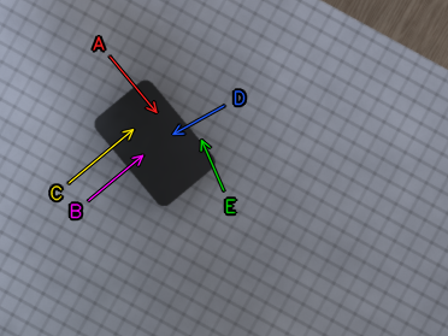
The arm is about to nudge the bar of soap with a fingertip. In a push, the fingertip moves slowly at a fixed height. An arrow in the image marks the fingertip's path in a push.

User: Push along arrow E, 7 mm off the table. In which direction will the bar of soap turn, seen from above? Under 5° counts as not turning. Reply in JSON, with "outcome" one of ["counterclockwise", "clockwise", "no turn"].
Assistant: {"outcome": "counterclockwise"}
